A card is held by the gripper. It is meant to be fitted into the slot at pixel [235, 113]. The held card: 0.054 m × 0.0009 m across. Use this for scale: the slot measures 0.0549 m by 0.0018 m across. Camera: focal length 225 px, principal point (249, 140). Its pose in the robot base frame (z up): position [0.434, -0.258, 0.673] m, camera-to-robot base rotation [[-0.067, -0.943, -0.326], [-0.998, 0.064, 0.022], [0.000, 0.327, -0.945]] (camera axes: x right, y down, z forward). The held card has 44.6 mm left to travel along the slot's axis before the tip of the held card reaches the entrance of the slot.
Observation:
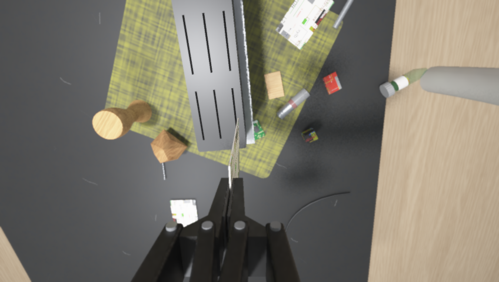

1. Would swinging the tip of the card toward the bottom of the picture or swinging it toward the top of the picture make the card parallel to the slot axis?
Down
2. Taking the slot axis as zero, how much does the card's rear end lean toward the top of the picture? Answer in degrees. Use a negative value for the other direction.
-5
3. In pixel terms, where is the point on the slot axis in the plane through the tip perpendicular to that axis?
(232, 123)
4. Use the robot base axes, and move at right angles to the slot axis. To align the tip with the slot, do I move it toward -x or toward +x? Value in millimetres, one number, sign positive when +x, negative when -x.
21.2
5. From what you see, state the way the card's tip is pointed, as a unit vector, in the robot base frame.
[0.08, -0.01, -1.00]
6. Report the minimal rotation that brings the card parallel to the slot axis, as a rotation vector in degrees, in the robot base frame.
[1, 5, 0]
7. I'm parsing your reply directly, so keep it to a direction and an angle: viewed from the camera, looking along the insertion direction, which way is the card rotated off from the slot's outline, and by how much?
clockwise 5°
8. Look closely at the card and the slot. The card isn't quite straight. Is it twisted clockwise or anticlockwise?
clockwise
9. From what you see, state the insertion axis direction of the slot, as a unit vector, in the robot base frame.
[0.00, 0.00, -1.00]
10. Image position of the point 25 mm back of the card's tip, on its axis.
(237, 157)
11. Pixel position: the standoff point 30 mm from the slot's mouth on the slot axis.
(233, 120)
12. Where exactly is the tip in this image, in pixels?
(238, 145)
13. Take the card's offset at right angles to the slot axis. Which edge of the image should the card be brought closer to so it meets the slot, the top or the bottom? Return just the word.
top
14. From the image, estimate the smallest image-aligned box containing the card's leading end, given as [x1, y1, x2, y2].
[237, 119, 239, 168]
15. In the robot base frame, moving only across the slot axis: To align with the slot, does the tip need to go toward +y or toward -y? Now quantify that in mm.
4.3 mm +y
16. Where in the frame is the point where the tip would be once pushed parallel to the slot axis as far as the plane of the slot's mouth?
(240, 131)
